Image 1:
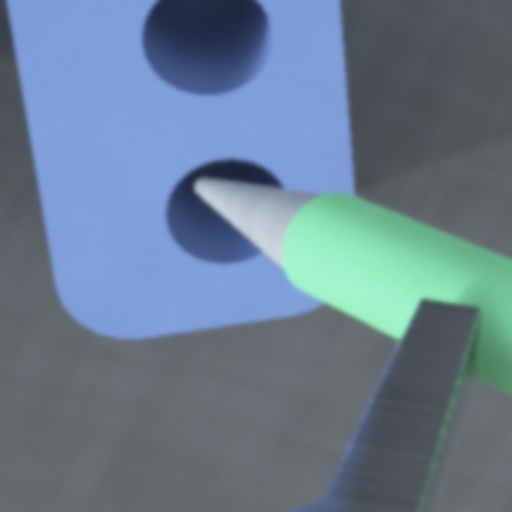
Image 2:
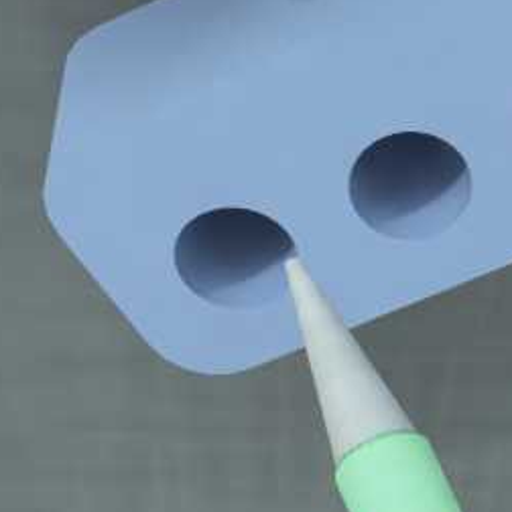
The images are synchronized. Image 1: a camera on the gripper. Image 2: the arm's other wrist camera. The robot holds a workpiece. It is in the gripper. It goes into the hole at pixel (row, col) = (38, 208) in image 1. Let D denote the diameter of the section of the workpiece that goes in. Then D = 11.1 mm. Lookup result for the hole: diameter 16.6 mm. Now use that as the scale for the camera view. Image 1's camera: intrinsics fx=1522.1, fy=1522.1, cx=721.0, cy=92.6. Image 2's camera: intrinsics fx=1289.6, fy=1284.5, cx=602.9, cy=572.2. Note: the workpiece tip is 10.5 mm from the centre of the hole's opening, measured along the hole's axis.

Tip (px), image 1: [203, 186]
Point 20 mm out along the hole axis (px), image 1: [215, 97]
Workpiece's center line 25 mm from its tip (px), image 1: [305, 232]
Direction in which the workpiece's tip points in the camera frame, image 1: [-0.72, -0.18, 0.67]
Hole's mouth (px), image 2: [410, 187]
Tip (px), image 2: [293, 263]
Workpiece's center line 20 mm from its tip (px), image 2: [350, 391]
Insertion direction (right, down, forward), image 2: [-0.18, -0.74, 0.64]
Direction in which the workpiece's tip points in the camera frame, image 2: [-0.42, -0.87, 0.25]
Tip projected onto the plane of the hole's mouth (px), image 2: [290, 217]
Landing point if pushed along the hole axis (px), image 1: [199, 152]

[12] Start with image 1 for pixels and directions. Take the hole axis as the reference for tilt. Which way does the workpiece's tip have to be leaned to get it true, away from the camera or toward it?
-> Toward

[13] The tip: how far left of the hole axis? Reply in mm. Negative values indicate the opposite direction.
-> 2.6

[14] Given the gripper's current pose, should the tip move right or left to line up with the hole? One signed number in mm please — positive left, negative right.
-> -2.6

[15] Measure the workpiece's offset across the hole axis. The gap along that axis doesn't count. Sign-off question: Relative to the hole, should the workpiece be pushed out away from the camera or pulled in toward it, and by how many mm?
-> In toward the camera, 16.5 mm

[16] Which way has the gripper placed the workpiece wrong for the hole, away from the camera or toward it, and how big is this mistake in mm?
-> Away from the camera, 16.5 mm.
